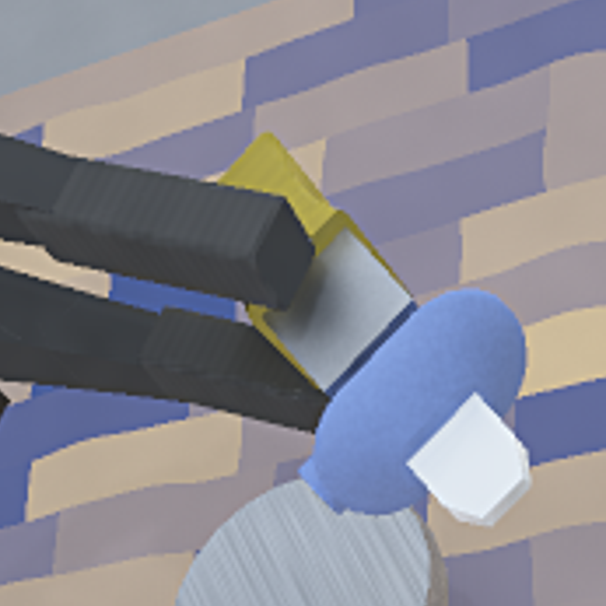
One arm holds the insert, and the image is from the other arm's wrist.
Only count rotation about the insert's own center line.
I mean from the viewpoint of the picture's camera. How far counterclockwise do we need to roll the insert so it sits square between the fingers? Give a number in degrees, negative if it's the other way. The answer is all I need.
-8
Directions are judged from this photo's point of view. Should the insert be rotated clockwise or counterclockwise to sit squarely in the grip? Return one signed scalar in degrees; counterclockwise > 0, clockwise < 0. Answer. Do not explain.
-8
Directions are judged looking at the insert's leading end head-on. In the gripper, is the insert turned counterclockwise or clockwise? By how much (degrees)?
counterclockwise, 8°
